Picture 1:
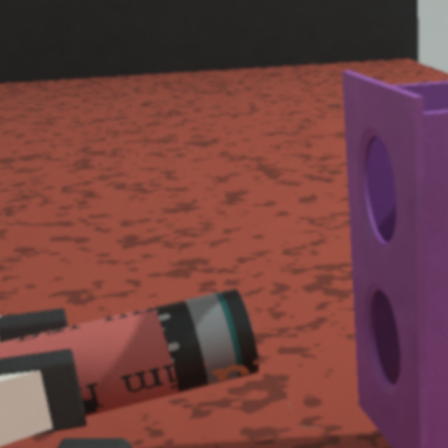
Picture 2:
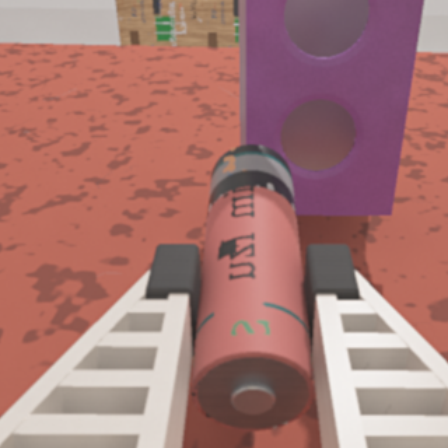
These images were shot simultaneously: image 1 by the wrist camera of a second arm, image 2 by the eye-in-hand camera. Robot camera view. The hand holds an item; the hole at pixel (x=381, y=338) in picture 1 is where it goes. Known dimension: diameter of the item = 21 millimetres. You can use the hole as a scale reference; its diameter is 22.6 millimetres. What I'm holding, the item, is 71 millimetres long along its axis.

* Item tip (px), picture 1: (247, 330)
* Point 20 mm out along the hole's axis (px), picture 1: (299, 351)
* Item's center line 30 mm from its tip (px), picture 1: (125, 360)
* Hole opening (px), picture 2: (318, 138)
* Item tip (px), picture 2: (251, 180)
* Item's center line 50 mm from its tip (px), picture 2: (252, 313)
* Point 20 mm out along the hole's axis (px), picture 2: (325, 165)
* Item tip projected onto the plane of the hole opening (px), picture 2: (251, 139)
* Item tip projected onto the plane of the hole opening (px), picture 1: (356, 315)

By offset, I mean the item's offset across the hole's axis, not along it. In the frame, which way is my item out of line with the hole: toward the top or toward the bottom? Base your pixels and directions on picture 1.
top

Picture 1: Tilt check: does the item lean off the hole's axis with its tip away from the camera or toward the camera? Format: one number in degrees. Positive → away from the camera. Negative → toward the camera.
-1

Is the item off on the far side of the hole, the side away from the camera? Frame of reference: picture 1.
Yes

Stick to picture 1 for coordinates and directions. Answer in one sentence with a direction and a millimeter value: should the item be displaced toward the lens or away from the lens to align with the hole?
It should be displaced 18.8 mm toward the lens.

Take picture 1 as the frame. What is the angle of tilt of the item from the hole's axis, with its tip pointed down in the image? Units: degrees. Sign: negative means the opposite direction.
-5
